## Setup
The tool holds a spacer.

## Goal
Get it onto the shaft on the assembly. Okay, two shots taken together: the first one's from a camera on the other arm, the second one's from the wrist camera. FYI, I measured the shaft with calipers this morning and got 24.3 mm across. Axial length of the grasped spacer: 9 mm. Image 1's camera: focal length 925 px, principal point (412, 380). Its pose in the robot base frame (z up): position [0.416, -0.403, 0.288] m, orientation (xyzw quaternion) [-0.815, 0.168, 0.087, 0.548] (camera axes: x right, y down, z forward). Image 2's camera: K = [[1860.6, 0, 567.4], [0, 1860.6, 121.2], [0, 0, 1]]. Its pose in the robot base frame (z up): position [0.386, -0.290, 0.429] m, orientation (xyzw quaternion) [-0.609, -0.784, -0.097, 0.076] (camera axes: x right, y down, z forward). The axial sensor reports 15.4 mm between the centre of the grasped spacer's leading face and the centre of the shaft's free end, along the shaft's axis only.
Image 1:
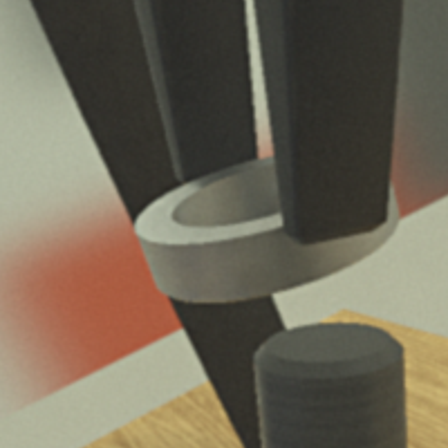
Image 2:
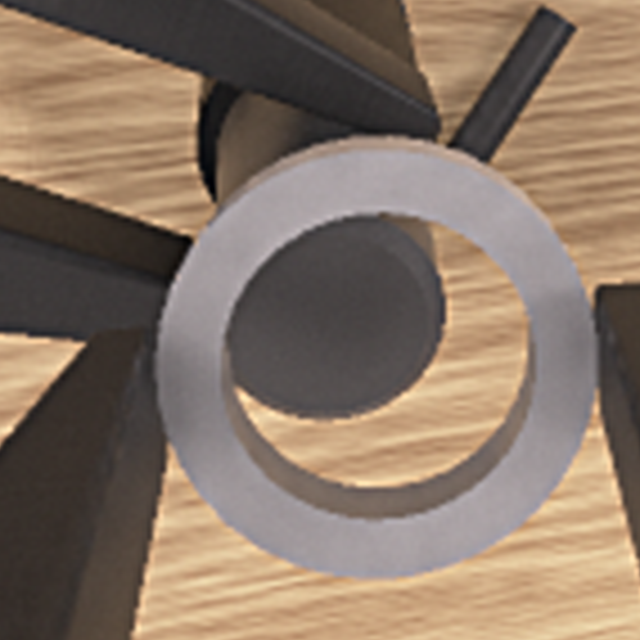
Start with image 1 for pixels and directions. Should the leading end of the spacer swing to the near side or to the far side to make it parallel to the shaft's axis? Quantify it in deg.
Near side, 7°

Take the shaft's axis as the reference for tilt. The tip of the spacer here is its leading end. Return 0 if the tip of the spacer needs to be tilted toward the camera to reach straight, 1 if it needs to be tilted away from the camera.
0

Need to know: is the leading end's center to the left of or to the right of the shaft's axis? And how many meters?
Left, 0.0068 m

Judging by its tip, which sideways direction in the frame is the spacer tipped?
Right

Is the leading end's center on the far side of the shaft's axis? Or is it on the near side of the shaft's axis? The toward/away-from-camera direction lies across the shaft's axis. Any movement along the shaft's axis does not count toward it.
Far side

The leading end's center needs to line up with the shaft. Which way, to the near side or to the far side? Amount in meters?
Near side, 0.0021 m
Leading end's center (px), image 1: (278, 245)
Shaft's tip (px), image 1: (328, 340)
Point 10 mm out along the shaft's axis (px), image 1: (324, 280)
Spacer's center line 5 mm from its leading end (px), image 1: (269, 215)
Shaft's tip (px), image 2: (329, 325)
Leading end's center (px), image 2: (379, 342)
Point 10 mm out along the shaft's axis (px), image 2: (332, 371)
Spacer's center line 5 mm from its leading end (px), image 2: (379, 356)
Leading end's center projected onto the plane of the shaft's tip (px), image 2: (370, 272)
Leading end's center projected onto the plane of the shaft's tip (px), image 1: (286, 339)
